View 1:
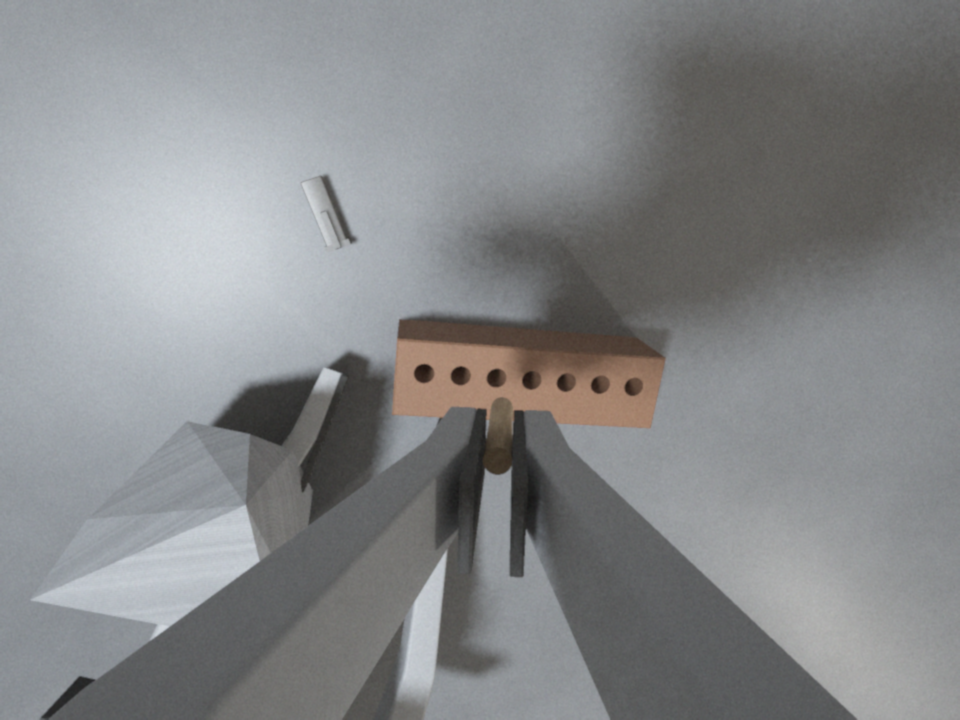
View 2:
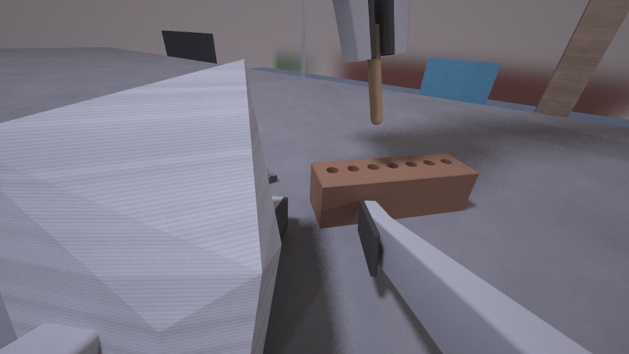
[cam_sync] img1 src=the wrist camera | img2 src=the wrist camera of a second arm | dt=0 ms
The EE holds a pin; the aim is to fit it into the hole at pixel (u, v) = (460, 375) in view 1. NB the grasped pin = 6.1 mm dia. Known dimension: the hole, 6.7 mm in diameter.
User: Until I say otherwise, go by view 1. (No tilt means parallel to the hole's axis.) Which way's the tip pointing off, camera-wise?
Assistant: Away from the camera.
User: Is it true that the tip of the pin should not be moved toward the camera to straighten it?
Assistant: No
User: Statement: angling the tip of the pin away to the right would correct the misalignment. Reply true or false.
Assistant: false
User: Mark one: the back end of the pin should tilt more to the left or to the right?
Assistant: right
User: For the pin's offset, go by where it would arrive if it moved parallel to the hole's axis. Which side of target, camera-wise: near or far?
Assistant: Far.
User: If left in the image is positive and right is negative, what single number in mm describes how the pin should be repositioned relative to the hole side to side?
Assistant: +9.3 mm
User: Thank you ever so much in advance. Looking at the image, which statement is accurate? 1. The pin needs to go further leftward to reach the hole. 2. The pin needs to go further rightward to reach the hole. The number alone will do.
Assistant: 1
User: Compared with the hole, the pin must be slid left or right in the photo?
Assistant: Left
